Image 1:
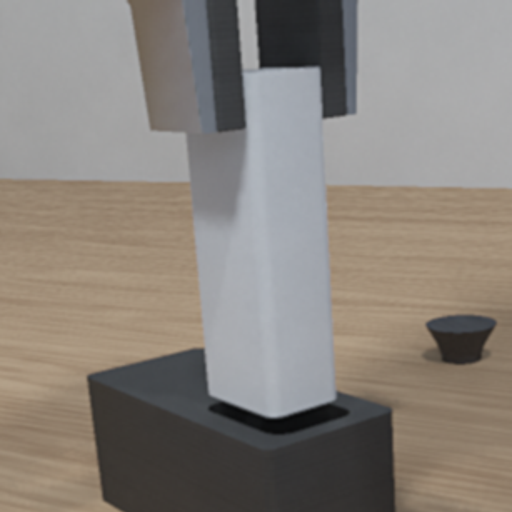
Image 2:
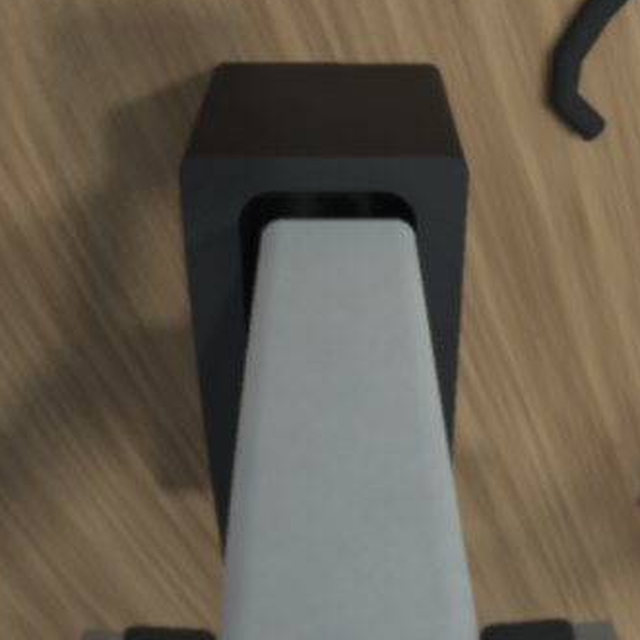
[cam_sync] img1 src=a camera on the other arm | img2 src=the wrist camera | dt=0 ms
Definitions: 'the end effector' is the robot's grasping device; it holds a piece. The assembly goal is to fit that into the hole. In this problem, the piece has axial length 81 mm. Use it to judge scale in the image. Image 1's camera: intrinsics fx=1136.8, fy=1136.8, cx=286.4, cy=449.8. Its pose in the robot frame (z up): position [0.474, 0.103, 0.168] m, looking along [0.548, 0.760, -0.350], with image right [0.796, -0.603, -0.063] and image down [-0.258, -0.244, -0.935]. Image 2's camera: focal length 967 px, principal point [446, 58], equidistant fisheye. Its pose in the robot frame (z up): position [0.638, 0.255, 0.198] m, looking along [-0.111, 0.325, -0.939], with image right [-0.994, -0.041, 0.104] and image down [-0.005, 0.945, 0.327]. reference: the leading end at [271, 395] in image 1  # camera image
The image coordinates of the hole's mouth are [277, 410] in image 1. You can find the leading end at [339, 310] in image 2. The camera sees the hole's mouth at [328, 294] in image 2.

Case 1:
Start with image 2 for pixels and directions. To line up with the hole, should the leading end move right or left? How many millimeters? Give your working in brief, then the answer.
Leading end at [339, 310], hole at [328, 294]
Gap along the axis ≈ 4.5 mm
Pushed straight in, it lands at [338, 294]
Its miss has a component of 10.3 px right
Scale that way ≈ 6.55 px/mm
Offset = 10.3 / 6.55 = 1.6 mm
Answer: 1.6 mm left
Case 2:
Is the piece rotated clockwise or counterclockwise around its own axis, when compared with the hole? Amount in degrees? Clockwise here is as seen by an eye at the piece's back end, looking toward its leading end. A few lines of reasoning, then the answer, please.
Across its leading end, its midline runs from [265, 310] to [412, 309]
Matched to the hole, that would run from [265, 310] to [412, 309]
So it's rolled about 0°
Answer: 0°
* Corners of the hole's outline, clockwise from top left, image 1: [199, 407], [277, 385], [358, 412], [277, 438]
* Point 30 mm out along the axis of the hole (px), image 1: [269, 299]
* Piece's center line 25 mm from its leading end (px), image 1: [264, 302]
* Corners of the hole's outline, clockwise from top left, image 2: [236, 190], [417, 191], [411, 383], [249, 384]
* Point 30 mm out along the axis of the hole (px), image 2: [328, 421]
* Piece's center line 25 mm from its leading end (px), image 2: [341, 419]
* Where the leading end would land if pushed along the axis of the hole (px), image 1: [272, 411]
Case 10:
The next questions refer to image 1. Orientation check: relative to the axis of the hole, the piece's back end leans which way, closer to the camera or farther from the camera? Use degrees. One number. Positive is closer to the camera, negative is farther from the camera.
0
